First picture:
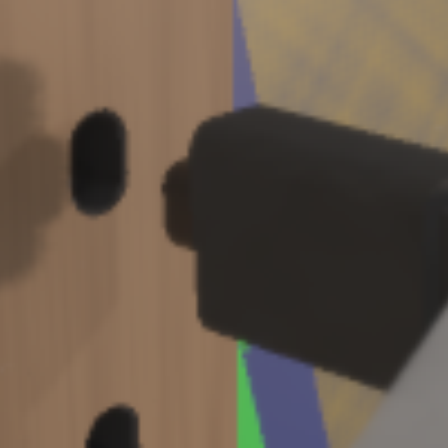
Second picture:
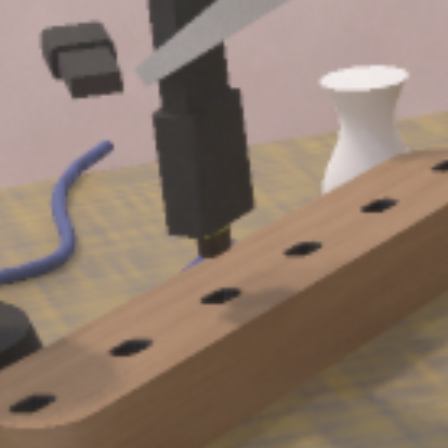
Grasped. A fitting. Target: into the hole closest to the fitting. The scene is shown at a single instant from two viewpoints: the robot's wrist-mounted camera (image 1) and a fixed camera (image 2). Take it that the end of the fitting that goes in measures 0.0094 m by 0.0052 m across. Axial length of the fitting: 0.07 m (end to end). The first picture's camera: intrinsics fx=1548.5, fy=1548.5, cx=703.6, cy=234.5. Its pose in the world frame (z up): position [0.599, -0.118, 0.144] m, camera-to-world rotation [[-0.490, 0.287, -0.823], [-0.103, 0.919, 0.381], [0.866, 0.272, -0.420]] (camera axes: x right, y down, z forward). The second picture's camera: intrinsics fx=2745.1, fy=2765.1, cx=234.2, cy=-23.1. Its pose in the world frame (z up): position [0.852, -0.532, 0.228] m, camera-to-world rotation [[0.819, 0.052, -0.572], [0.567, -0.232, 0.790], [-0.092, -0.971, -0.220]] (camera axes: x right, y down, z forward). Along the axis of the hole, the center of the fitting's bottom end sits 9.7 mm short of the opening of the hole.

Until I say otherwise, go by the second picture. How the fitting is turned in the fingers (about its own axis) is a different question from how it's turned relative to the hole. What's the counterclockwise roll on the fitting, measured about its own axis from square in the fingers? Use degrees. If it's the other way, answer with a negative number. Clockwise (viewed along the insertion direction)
-5.8
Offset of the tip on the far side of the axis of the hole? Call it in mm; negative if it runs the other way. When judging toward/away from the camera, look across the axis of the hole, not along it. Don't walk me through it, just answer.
2.7
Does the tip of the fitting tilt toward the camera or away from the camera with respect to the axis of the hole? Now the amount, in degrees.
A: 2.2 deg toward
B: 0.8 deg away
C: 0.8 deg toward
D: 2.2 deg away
D
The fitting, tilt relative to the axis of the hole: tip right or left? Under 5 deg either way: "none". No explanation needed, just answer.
none
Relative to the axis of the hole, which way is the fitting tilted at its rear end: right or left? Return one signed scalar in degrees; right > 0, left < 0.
-1.6
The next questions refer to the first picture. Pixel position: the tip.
[182, 201]
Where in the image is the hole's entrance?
[99, 163]
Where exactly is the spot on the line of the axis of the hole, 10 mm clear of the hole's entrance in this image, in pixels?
[169, 188]
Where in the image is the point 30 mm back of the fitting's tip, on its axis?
[415, 271]
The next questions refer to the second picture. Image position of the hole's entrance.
[221, 296]
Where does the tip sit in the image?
[215, 251]
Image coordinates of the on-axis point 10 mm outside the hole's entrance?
[216, 254]
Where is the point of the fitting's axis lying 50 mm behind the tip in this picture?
[188, 40]
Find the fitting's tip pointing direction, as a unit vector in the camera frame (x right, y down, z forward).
[0.12, 0.96, 0.26]
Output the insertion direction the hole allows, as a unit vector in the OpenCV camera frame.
[0.09, 0.97, 0.22]
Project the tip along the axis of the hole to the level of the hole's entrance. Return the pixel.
[219, 292]
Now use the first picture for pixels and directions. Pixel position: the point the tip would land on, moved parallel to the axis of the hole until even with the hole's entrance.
[114, 176]
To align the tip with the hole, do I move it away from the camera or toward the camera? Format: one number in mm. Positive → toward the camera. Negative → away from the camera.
2.6
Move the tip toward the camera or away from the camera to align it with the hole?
toward
